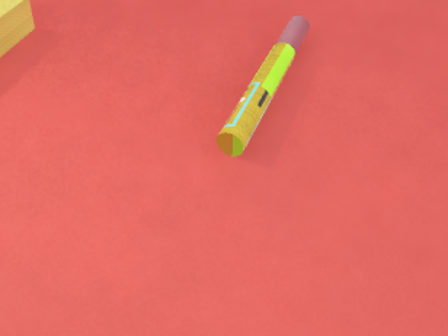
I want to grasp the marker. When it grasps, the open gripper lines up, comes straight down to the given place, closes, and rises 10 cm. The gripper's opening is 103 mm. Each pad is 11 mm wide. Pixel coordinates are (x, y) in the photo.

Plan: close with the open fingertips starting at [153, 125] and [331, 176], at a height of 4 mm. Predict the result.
It's held firmly, and lifts cleanly.
